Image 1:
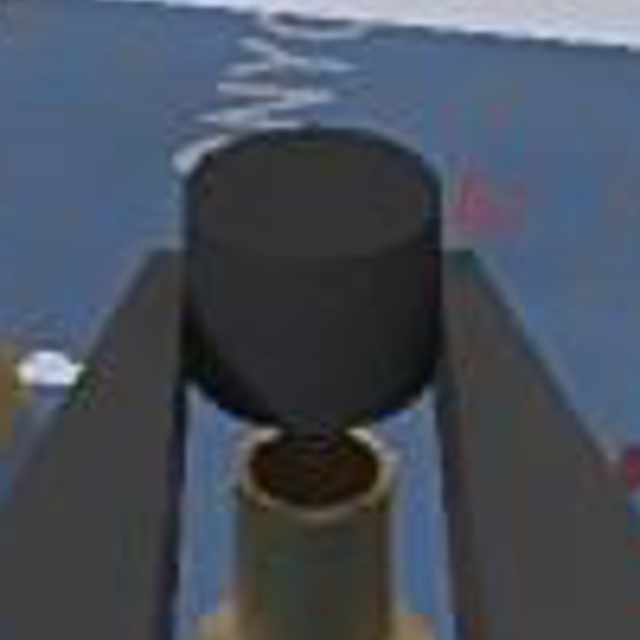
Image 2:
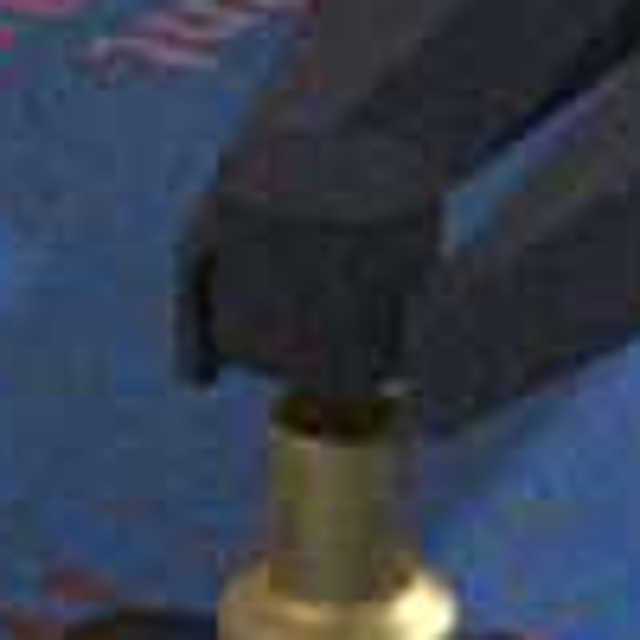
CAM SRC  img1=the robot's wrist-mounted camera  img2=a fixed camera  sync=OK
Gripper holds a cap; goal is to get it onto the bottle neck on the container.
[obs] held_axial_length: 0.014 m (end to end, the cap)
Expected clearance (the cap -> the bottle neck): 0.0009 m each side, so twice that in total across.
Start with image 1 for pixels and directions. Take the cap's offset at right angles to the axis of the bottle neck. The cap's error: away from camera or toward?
Away from the camera.
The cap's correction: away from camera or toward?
Toward the camera.
